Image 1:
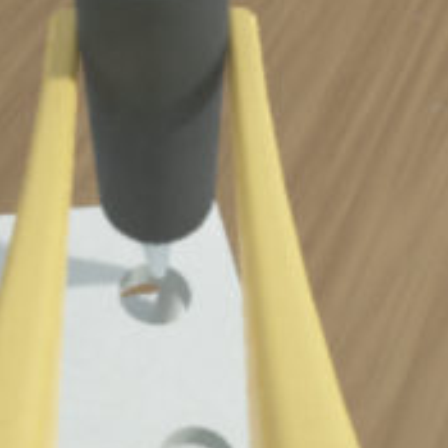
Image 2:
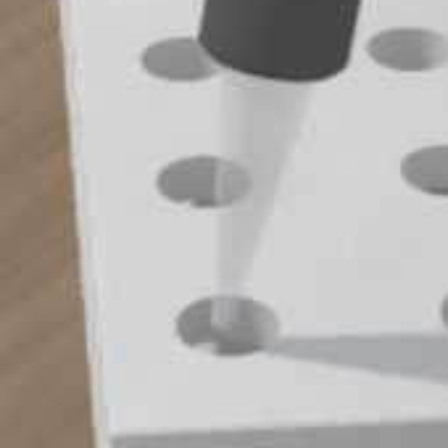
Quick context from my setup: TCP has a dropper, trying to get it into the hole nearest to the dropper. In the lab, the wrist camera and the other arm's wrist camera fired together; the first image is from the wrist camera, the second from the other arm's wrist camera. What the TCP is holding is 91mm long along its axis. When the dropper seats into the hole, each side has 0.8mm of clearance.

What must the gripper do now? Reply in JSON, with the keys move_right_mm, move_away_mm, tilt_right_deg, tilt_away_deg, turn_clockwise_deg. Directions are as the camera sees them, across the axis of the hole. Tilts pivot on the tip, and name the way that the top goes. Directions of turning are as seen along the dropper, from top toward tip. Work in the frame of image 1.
{"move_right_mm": 0.2, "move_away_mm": -2.8, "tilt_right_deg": 5, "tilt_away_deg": 14, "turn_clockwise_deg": 0}
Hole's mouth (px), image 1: (154, 293)
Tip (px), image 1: (158, 272)
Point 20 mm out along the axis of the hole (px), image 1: (171, 220)
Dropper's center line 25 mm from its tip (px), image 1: (157, 209)
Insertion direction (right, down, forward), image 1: [-0.11, 0.69, 0.71]
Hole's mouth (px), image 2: (227, 325)
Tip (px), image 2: (221, 325)
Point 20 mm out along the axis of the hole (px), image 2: (230, 169)
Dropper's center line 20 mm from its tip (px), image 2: (254, 152)
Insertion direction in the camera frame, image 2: [0.02, 0.76, 0.65]
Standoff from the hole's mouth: 2.0 mm
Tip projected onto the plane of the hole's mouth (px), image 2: (221, 340)
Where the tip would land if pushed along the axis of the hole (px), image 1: (157, 278)
